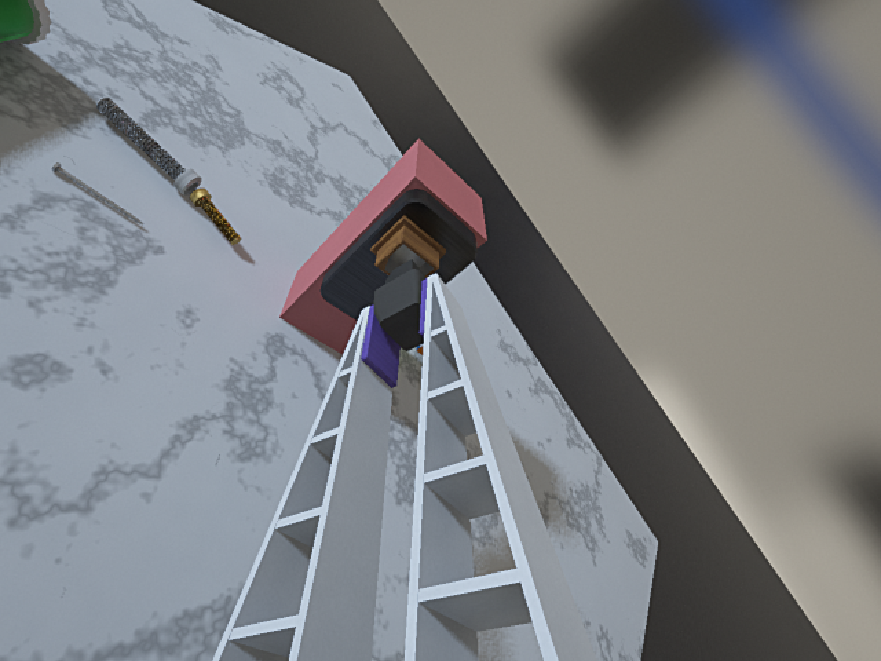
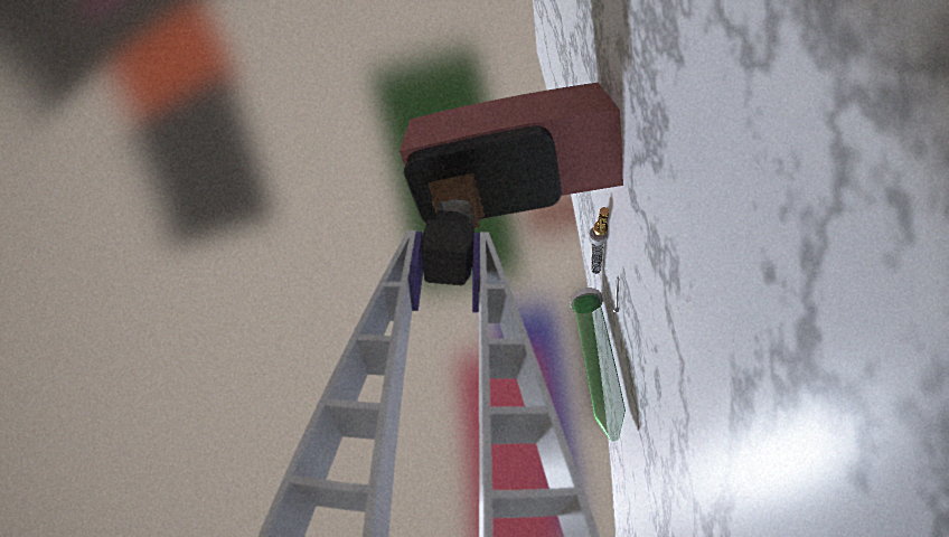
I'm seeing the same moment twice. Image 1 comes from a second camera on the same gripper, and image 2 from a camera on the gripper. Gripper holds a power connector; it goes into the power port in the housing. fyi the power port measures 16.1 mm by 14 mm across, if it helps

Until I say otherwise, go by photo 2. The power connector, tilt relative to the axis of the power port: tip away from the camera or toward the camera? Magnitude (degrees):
Away, 1°
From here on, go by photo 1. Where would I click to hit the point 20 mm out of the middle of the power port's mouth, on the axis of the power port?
(404,299)
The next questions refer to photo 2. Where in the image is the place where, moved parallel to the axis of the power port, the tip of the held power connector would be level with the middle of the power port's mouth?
(454,213)
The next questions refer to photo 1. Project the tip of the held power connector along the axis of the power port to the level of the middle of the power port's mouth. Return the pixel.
(409,267)
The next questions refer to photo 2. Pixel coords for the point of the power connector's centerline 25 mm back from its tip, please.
(445,264)
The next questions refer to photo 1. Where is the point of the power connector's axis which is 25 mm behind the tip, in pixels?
(411,324)
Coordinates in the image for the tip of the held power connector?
(408,281)
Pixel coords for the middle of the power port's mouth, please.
(407,267)
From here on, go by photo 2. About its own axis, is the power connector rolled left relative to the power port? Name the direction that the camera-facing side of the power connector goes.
No
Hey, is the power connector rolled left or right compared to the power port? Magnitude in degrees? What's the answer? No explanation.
Right, 15°
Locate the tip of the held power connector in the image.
(453,226)
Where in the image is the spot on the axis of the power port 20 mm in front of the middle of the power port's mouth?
(454,243)
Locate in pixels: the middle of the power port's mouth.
(456,214)
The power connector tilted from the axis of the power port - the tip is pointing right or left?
Right
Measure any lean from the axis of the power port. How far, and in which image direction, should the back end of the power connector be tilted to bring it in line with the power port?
5° to the right
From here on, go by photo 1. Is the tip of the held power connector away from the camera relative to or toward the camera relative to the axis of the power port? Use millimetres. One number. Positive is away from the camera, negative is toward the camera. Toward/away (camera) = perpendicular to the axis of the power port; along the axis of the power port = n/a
0.0
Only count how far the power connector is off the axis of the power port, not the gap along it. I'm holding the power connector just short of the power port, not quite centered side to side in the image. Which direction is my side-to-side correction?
Leftward.
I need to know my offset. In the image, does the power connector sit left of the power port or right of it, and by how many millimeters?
Right of it, 1.0 mm
